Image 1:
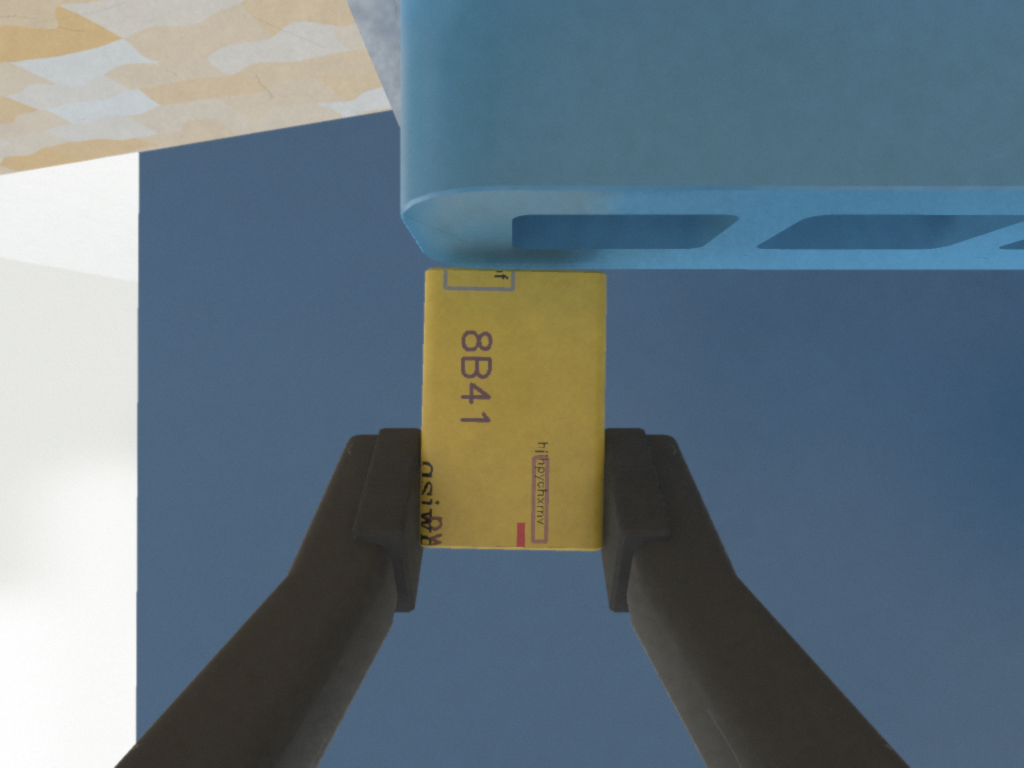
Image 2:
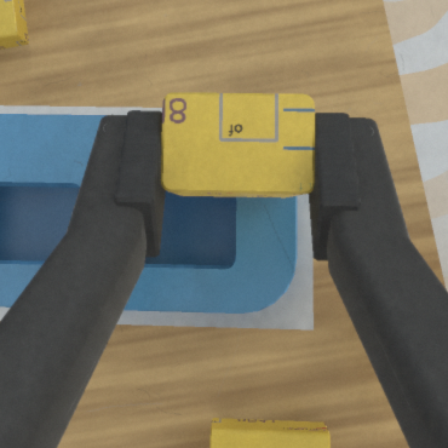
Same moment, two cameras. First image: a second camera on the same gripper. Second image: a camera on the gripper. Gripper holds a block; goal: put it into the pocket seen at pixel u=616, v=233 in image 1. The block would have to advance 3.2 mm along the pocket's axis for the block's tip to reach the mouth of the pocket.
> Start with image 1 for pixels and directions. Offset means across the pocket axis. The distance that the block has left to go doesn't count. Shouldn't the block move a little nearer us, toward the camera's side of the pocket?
Yes
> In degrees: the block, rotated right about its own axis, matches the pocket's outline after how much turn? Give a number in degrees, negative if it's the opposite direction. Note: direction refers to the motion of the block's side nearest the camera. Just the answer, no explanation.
0
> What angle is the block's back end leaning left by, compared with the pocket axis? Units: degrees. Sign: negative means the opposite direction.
1
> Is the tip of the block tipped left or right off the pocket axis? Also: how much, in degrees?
Right, 1°
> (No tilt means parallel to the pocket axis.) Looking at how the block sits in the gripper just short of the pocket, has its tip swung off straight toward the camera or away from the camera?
Its tip has swung 2° away from the camera.
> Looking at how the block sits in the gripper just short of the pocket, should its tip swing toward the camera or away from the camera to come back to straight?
Its tip should swing 2° toward the camera.
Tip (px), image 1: [515, 280]
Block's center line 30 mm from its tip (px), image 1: [511, 497]
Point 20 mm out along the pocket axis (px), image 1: [616, 403]
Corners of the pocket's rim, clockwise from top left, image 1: [512, 214], [745, 214], [699, 249], [511, 249]
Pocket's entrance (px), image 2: [175, 226]
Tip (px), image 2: [234, 157]
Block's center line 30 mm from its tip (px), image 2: [237, 145]
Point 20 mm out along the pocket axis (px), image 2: [166, 225]
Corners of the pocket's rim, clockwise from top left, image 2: [116, 183], [236, 186], [235, 269], [112, 266]
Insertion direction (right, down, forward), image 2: [0.05, 0.18, 0.98]
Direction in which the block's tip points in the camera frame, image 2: [0.03, 0.15, 0.99]
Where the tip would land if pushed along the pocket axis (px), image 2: [234, 159]
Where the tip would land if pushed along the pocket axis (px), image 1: [515, 257]
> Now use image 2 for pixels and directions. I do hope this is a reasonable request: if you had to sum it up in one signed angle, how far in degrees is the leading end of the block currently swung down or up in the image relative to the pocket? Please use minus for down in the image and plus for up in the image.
+2°
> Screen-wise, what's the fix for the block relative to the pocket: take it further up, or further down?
Take it further down on the screen.
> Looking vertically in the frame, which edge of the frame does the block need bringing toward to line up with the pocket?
The bottom edge
